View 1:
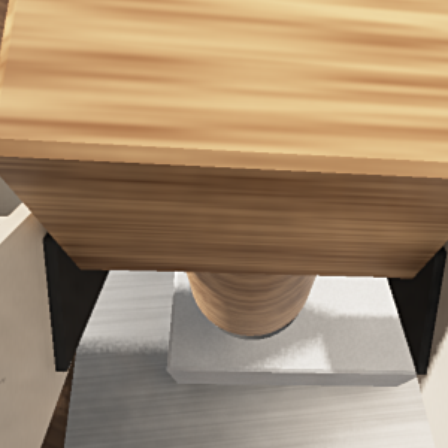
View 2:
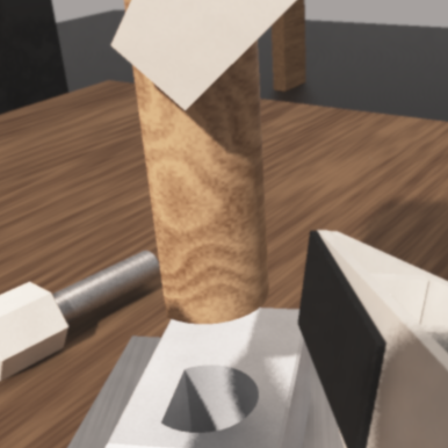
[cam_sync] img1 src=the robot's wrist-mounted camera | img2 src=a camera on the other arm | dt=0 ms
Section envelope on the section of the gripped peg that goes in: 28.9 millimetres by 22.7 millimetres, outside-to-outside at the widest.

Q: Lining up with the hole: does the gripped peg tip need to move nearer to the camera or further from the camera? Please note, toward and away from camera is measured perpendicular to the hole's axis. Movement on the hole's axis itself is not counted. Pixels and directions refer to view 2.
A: Further
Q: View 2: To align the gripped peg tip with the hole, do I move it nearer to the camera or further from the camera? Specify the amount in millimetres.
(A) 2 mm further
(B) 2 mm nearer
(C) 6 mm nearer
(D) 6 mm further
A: A
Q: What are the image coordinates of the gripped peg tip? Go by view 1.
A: [252, 276]
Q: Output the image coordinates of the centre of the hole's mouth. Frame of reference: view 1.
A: [253, 287]
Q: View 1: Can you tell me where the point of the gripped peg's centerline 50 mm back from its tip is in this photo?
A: [254, 205]
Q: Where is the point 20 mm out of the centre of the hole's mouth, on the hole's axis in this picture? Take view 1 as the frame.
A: [254, 269]
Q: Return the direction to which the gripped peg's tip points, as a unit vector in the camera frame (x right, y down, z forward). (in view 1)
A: [-0.15, 0.32, 0.94]
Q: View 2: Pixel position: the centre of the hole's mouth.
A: [204, 396]
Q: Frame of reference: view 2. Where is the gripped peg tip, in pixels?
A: [211, 293]
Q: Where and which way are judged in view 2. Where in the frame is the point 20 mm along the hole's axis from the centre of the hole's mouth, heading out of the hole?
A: [197, 335]
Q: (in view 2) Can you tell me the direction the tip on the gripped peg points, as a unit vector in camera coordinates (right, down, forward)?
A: [0.05, 0.86, 0.52]
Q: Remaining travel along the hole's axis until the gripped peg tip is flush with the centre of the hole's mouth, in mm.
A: 33 mm
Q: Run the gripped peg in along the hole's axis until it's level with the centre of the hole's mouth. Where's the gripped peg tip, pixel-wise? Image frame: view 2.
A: [221, 398]
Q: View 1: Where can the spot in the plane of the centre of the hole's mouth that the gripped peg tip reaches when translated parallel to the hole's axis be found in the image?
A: [251, 304]
